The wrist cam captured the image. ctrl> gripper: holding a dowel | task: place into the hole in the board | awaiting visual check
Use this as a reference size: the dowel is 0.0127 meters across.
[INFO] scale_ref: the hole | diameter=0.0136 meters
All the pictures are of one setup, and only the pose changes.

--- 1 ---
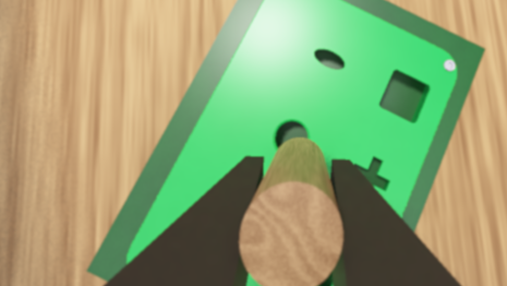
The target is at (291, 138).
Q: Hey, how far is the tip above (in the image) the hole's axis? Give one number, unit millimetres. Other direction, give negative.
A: 1.6
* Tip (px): (299, 164)

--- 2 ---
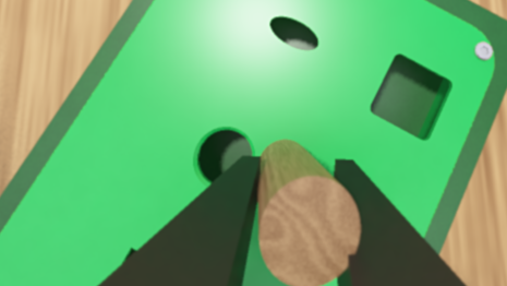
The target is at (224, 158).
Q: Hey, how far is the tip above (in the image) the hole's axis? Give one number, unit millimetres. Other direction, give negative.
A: -1.6
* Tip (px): (283, 166)
